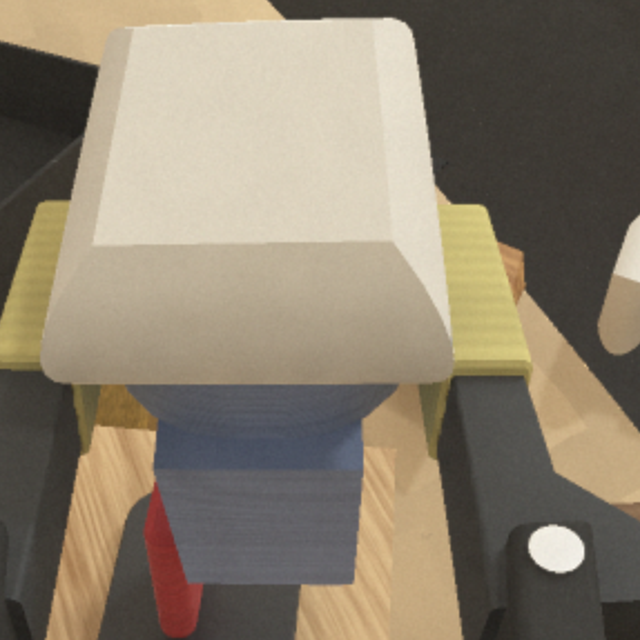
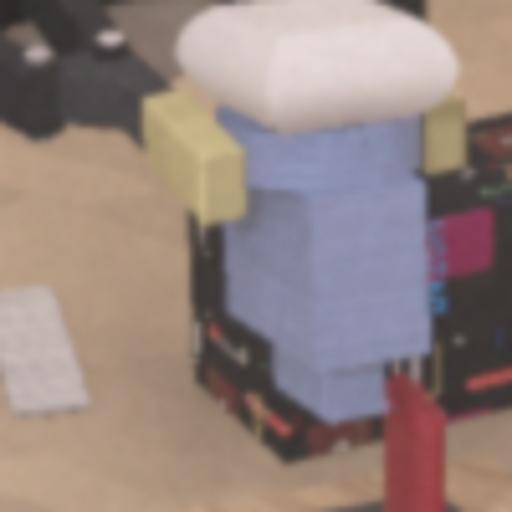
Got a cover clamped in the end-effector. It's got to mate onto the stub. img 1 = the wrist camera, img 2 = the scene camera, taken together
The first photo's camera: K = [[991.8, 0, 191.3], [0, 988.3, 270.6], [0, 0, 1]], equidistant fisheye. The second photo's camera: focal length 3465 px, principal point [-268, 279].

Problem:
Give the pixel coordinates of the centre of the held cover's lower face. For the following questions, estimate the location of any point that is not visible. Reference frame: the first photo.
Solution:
[278, 485]
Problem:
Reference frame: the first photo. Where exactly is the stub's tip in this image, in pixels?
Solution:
[171, 487]
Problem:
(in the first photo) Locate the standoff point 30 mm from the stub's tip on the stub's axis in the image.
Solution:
[155, 357]
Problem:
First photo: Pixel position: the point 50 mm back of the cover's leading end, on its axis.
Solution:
[261, 280]
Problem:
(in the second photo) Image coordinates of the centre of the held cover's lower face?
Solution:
[329, 398]
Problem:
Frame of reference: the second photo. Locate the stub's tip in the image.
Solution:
[413, 393]
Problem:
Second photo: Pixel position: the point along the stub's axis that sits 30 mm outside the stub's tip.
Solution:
[412, 249]
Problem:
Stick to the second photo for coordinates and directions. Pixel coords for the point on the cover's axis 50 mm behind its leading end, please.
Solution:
[317, 140]
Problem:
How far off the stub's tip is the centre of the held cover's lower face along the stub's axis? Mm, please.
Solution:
2 mm
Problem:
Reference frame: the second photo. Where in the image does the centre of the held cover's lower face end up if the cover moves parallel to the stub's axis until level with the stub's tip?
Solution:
[330, 409]
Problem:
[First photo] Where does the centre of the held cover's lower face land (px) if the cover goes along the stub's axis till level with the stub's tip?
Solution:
[278, 493]
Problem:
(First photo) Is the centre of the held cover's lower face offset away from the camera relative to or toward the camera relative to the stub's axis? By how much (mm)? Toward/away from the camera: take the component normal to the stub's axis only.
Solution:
Toward, 2 mm
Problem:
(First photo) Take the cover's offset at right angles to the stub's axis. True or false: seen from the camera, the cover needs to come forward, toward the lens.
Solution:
False
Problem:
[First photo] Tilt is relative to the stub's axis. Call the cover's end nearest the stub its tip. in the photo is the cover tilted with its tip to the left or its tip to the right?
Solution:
right
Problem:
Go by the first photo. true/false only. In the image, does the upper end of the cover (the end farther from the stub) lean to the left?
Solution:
true
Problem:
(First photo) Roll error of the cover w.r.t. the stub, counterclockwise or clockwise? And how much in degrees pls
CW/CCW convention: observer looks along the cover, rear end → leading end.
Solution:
Counterclockwise, 4°
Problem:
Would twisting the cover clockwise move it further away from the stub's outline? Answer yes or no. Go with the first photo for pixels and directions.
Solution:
No
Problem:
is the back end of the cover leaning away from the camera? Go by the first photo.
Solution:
no
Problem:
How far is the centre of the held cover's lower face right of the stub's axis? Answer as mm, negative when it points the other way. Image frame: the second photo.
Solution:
-16
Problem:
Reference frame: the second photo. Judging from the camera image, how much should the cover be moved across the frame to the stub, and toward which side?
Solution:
16 mm toward the right
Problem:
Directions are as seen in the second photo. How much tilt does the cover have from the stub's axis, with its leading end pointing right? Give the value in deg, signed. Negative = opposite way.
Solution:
1
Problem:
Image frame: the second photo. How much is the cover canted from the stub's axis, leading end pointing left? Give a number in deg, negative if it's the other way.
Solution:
-1
